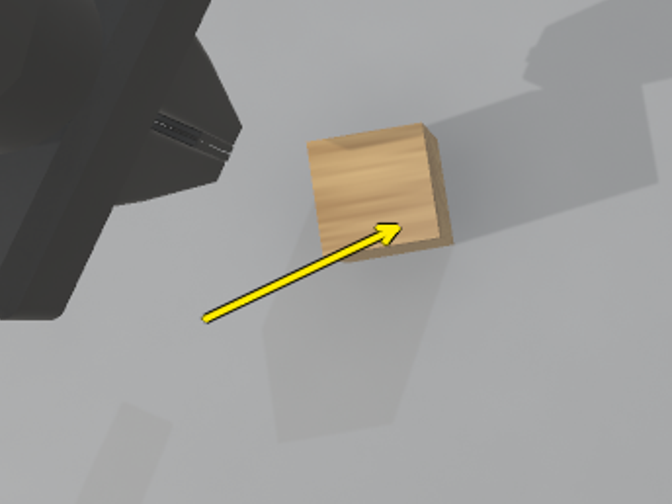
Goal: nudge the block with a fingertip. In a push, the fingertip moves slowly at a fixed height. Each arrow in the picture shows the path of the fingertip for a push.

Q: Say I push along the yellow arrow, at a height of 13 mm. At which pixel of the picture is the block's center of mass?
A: (383, 195)

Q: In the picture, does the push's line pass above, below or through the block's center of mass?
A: Below it

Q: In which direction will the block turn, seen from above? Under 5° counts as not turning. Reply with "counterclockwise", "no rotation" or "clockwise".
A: counterclockwise
